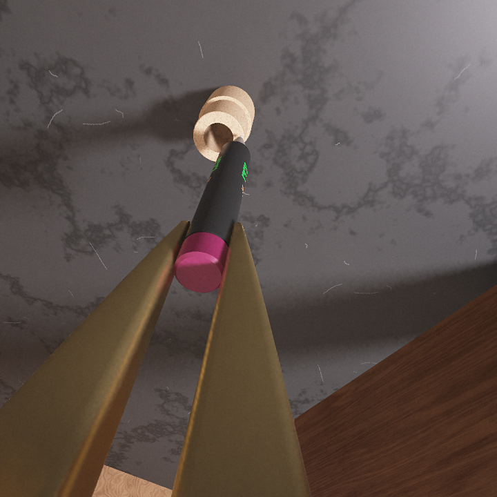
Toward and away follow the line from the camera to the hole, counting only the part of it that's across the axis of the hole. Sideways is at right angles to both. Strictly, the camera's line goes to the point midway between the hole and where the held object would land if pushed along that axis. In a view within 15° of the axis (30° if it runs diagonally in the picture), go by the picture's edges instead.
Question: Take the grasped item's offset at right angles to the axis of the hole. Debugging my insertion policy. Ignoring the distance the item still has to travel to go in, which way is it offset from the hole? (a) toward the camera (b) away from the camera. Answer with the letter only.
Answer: a
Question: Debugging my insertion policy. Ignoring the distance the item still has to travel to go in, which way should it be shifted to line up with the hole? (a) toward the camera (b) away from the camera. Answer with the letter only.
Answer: b
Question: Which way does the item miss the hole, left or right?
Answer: right
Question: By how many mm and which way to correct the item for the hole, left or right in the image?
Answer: 11 mm left
